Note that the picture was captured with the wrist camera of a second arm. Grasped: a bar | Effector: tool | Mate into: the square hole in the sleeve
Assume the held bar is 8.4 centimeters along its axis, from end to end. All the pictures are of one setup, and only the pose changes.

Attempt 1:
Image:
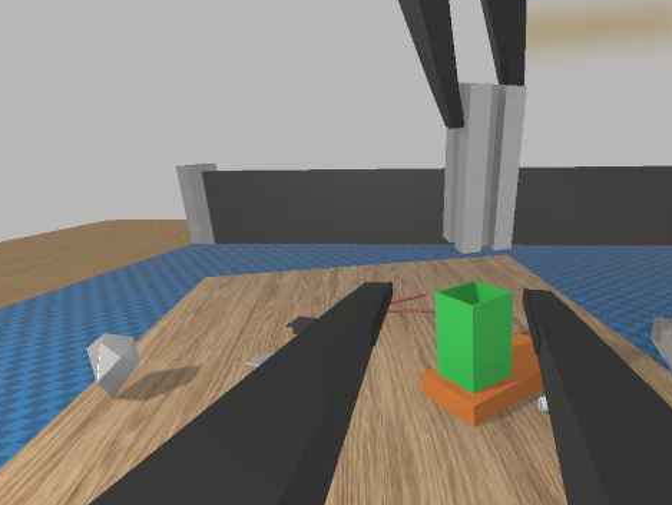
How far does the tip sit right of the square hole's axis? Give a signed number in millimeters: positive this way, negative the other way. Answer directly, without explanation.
1
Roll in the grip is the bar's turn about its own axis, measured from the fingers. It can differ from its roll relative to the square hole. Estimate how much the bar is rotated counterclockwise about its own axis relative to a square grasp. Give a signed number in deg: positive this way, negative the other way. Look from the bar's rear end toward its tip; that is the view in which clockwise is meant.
-19
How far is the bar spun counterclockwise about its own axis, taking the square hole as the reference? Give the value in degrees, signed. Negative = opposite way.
-19
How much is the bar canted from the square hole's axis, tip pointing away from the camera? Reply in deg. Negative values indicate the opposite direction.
7

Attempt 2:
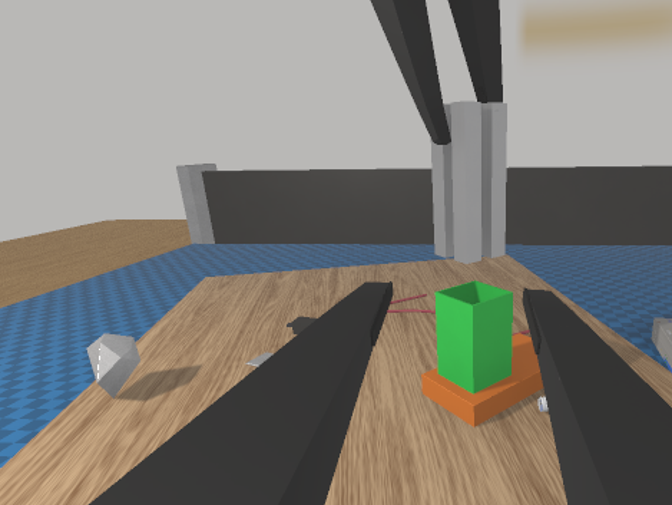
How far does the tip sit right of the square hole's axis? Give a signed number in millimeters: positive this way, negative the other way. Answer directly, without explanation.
-2
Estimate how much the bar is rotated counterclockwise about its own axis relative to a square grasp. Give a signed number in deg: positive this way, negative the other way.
0
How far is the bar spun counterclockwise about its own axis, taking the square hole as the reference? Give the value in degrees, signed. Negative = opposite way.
-2
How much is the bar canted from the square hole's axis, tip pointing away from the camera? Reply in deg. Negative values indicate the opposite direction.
0

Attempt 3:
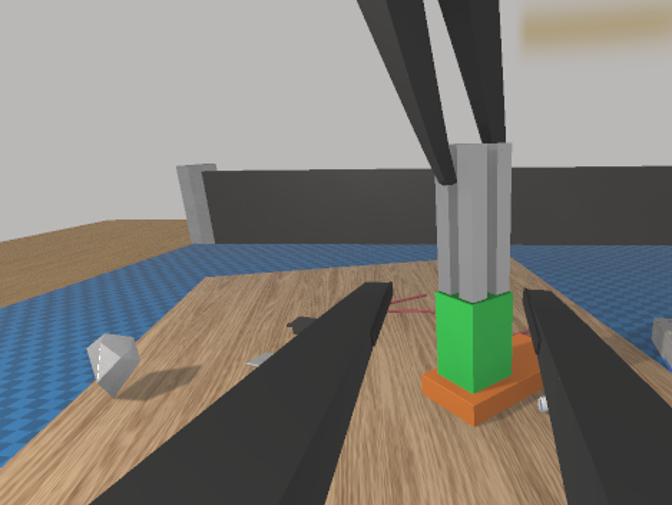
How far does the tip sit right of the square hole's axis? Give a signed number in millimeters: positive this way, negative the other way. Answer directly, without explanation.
0
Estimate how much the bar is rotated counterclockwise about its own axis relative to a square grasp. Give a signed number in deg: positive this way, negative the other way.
0
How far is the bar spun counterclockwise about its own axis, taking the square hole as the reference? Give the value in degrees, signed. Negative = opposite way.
0
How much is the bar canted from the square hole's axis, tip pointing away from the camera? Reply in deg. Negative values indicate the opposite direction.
0

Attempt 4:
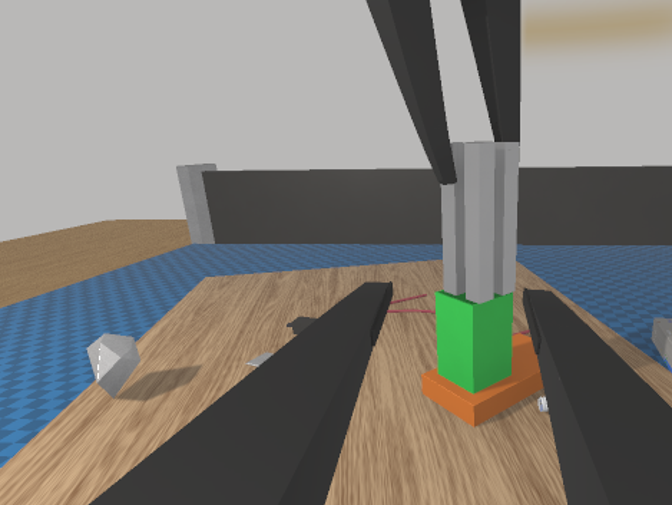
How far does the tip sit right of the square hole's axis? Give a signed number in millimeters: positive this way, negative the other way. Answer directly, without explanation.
3
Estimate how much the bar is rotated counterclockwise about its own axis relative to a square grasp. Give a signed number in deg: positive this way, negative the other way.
11
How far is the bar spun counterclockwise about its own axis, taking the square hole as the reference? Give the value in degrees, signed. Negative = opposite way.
1
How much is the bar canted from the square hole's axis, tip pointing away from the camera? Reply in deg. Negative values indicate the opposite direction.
1

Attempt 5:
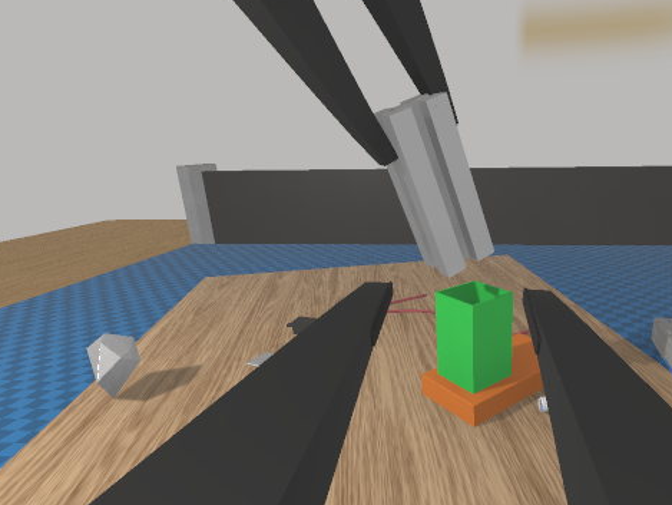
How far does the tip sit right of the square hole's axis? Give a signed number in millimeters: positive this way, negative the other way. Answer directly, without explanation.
-9
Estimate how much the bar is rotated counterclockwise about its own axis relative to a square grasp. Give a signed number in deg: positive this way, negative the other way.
-12
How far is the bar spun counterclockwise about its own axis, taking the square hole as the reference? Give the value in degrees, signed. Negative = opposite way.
-12
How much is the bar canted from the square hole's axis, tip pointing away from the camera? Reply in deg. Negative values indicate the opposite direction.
13
